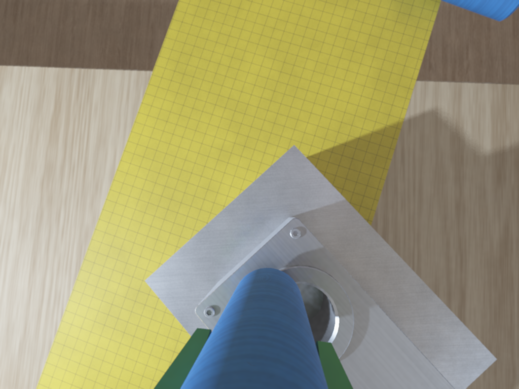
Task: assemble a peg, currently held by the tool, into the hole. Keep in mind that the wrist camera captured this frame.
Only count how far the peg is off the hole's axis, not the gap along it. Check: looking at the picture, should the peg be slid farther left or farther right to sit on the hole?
Farther right
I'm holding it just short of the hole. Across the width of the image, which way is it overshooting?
To the left.
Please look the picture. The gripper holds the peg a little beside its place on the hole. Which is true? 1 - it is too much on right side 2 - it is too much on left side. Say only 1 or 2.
2
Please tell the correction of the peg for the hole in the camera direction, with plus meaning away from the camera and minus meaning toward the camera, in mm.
+9.3 mm
